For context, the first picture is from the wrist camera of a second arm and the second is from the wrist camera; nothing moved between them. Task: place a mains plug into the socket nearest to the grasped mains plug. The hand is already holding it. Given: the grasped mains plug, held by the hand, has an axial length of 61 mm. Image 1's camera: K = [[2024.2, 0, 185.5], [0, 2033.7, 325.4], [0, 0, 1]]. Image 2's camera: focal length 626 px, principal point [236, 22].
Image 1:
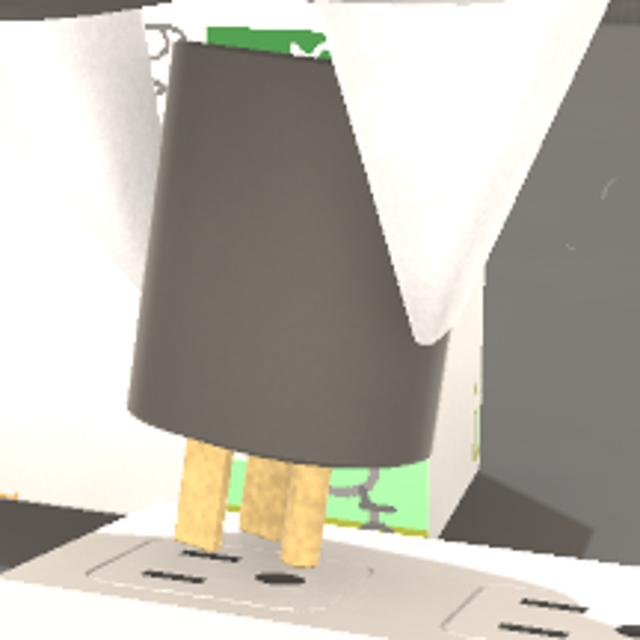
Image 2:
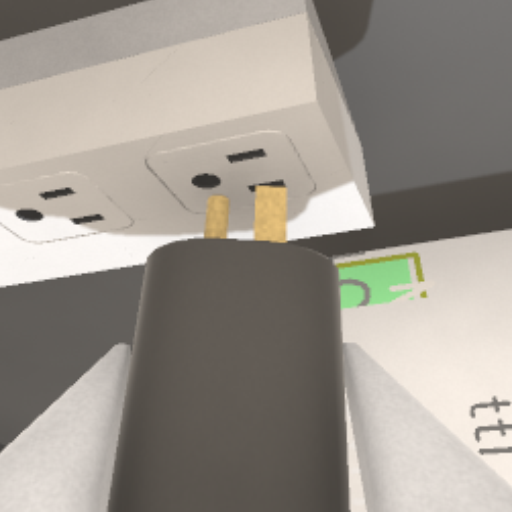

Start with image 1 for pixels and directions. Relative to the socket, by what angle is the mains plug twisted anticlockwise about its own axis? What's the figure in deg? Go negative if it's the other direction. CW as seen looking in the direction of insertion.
-20
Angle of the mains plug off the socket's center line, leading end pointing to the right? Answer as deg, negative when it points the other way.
-4
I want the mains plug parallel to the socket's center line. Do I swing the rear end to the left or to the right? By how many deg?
Left, 4 deg
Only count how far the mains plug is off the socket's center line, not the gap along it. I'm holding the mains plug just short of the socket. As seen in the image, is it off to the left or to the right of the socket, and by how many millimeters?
To the right, 3.2 mm
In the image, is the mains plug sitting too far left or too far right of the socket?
Right
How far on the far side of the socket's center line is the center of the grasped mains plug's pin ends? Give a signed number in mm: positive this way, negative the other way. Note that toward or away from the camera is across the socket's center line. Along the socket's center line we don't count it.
8.6
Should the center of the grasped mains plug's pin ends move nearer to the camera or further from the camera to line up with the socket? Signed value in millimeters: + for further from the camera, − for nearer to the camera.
-8.6
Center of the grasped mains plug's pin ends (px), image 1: [260, 552]
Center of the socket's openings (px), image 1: [233, 572]
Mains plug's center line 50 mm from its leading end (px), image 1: [317, 147]
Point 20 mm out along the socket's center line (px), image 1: [243, 405]
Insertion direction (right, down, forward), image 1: [-0.06, 0.99, 0.11]
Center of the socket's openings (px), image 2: [233, 176]
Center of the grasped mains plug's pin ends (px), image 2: [246, 199]
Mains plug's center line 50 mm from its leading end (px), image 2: [229, 492]
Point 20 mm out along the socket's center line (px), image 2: [233, 274]
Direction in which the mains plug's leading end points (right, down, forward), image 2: [0.06, -0.74, 0.67]
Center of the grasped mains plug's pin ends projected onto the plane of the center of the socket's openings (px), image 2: [246, 196]
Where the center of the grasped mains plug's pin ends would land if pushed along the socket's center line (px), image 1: [260, 557]
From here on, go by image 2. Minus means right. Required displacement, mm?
2.7 mm
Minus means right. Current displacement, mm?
-2.7 mm
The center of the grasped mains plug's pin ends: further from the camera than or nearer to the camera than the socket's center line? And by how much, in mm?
Further, 8.8 mm
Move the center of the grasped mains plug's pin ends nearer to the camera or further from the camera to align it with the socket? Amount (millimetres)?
Nearer, 8.8 mm
